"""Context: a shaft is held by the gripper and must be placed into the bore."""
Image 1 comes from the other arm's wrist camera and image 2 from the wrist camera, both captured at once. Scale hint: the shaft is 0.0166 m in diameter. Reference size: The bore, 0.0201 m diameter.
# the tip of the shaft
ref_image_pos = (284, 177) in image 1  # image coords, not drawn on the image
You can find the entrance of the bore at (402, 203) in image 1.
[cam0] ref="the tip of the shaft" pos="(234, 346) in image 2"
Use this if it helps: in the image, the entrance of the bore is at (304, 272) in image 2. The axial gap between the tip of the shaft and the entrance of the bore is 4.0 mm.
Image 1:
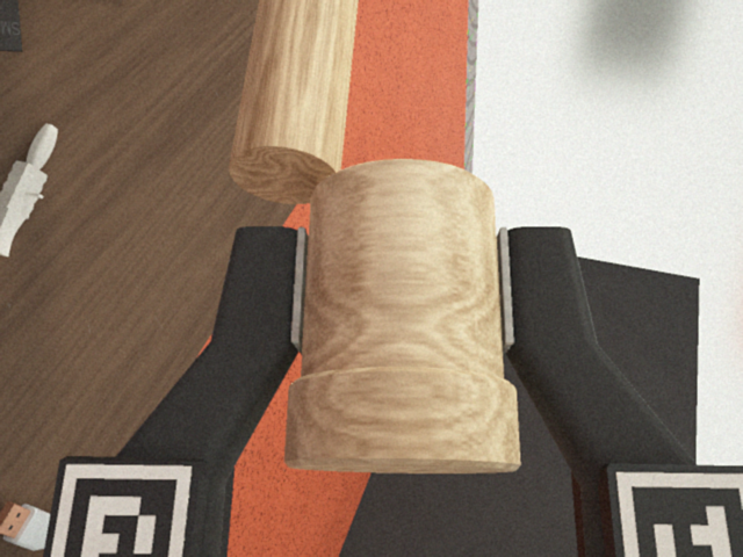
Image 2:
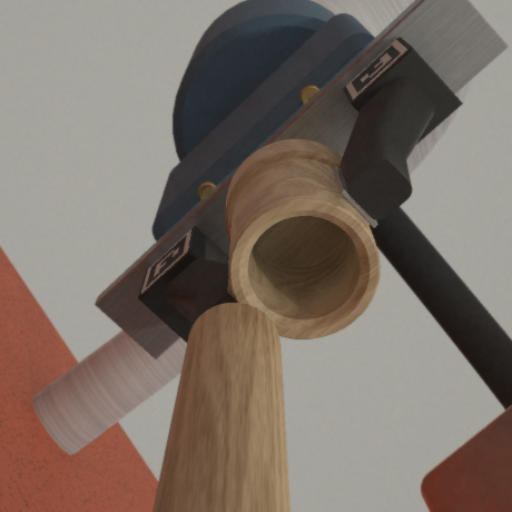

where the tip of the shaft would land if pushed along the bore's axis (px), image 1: (282, 201)
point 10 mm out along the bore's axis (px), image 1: (402, 144)
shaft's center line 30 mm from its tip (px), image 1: (306, 25)
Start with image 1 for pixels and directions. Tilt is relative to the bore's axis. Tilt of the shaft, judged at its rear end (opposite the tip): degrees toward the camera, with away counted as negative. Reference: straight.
-3°
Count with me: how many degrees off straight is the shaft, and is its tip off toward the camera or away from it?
3 degrees, toward the camera.
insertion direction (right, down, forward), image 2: [0.01, -0.32, 0.95]
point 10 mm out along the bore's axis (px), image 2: (307, 295)
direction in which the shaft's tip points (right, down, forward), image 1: [-0.06, 0.92, -0.39]
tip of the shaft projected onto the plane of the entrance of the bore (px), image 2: (234, 336)
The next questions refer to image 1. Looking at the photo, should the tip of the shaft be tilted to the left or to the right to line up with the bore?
To the right.
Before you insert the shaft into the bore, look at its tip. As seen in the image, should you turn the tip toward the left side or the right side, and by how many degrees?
The right side, 3 degrees
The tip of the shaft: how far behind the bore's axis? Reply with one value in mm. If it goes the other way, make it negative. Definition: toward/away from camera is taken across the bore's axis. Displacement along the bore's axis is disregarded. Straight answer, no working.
1
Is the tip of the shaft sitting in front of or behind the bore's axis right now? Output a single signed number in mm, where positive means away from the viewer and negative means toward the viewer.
1
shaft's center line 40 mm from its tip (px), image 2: (225, 465)
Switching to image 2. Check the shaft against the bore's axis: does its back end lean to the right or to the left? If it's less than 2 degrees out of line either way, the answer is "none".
none
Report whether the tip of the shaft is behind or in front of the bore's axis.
behind
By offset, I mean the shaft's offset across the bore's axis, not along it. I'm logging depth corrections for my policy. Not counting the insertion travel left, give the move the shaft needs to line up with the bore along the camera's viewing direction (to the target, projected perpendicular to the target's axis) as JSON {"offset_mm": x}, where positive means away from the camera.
{"offset_mm": -12}
